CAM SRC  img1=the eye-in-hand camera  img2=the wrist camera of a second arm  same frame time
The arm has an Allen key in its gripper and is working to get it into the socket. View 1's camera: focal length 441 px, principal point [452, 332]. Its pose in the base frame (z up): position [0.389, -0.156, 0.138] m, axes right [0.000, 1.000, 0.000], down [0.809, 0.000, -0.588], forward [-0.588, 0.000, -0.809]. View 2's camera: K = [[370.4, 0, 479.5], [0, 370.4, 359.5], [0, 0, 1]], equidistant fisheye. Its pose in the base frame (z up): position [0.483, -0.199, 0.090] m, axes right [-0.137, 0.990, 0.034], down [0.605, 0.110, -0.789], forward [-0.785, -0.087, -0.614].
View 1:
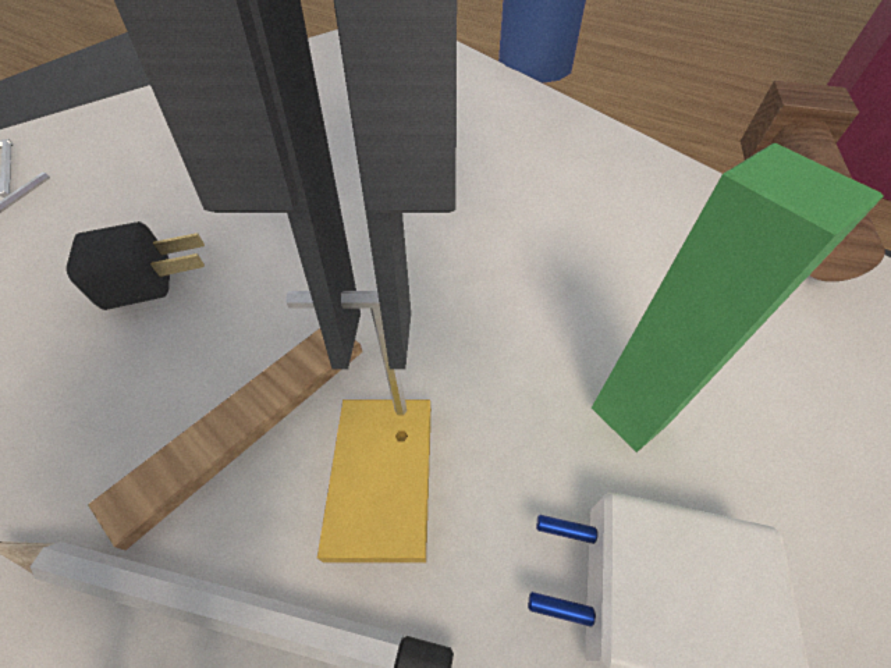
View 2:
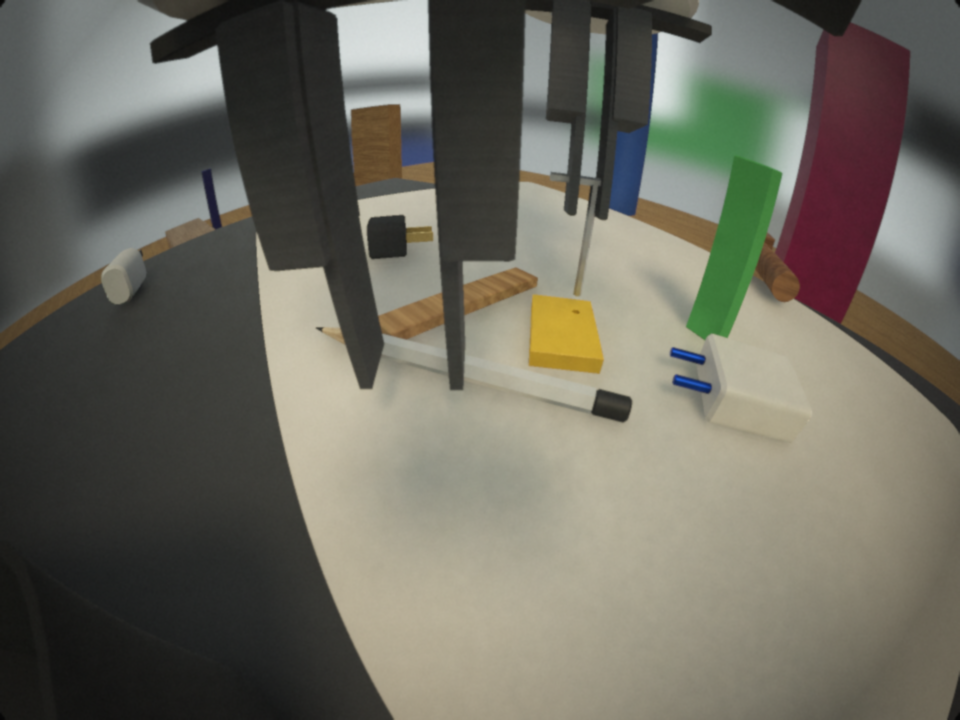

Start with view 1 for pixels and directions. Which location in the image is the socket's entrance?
[401, 436]
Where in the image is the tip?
[401, 411]
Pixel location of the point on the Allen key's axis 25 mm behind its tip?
[392, 369]
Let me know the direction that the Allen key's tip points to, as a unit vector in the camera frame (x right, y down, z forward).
[0.00, 0.59, 0.81]
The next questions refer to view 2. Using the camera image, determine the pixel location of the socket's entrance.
[576, 311]
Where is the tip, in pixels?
[577, 295]
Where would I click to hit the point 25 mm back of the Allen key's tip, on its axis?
[585, 244]
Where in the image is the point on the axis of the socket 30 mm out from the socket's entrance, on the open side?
[587, 251]
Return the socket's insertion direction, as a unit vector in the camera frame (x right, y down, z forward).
[-0.03, 0.79, 0.61]
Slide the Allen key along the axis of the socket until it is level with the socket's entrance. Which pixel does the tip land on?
[575, 305]
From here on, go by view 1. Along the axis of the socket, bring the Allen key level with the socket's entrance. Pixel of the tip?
[402, 419]
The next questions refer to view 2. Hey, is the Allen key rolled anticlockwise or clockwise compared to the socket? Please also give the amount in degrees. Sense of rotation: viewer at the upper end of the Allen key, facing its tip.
Hard to tell from this view: somewhere between 9° clockwise and 19° anticlockwise. A closer look or another angle would help.
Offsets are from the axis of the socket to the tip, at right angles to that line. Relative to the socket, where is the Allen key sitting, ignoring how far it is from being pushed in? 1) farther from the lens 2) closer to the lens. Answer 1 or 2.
1
